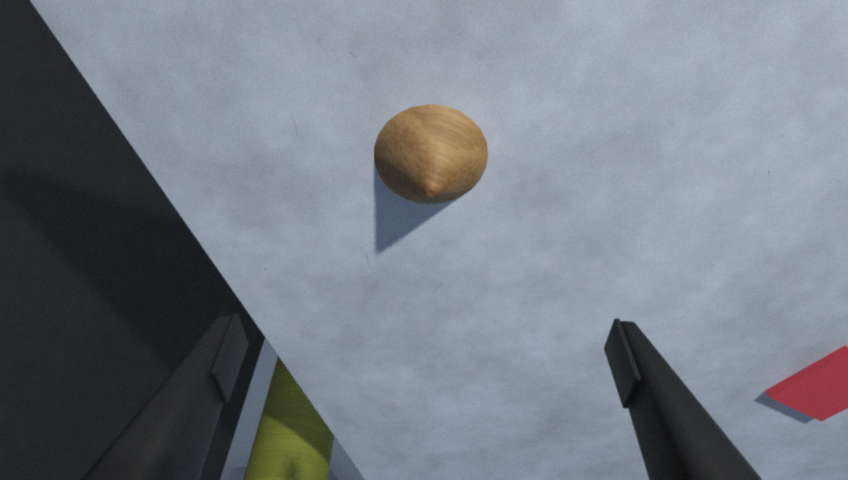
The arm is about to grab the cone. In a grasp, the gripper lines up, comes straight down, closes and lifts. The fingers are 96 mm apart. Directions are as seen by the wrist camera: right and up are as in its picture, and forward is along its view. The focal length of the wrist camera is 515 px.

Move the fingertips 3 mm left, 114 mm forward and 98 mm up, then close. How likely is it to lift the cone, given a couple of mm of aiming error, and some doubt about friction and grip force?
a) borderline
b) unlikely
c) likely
b

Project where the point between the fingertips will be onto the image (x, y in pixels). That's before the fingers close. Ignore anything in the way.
[418, 88]

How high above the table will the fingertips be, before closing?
7 mm

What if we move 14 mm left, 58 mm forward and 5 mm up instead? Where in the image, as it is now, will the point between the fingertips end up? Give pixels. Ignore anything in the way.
[387, 291]

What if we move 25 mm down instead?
[425, 424]

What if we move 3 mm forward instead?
[425, 327]

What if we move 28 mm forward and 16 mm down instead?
[425, 366]

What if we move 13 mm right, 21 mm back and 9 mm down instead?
[482, 390]

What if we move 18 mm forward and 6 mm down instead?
[425, 339]

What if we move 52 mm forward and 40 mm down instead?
[425, 414]

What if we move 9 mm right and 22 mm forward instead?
[454, 318]
